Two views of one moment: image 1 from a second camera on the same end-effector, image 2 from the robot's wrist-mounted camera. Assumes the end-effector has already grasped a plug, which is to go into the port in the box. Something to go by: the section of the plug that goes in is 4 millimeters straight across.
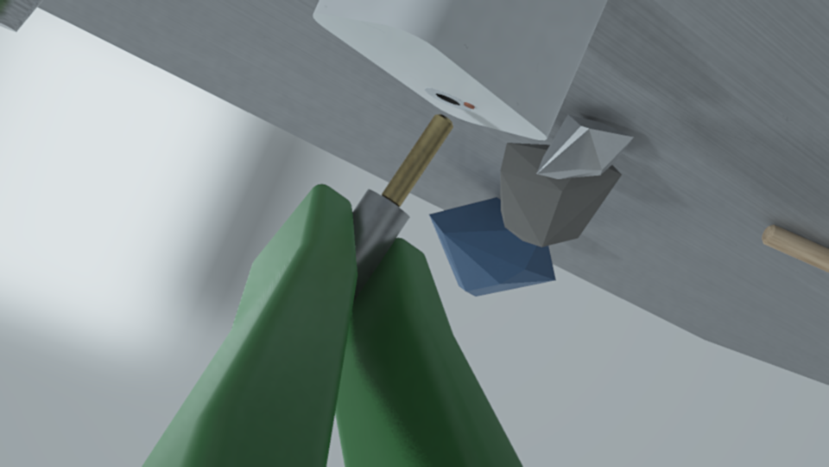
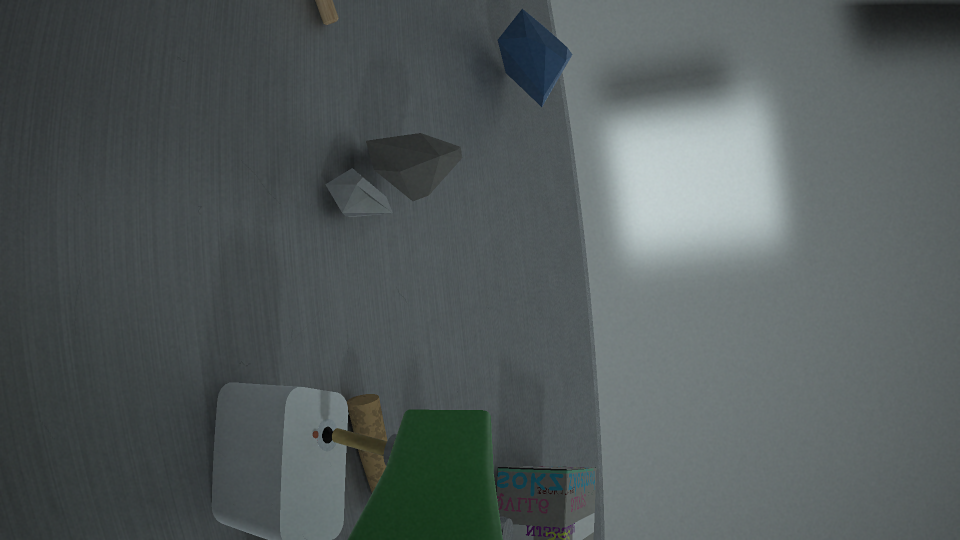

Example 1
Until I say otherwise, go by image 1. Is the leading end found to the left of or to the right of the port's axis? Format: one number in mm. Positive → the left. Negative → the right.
-1.0

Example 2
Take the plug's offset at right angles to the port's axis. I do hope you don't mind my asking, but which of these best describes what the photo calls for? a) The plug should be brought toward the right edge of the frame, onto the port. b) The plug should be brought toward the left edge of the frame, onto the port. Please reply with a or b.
b
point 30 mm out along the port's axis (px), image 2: [422, 443]
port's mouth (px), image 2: [327, 435]

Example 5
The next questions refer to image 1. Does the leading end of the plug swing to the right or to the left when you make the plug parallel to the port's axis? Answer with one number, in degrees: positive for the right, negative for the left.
-10
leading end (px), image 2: [334, 434]
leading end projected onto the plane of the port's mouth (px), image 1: [453, 101]
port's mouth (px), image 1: [448, 99]
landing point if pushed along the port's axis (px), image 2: [325, 433]
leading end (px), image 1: [445, 118]

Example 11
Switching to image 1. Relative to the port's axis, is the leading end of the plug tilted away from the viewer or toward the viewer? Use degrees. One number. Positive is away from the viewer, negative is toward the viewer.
2

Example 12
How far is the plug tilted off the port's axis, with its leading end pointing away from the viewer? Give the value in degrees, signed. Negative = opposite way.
2
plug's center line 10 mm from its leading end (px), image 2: [365, 443]
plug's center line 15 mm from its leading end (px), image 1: [398, 189]
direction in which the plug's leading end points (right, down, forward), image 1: [0.55, -0.83, 0.09]
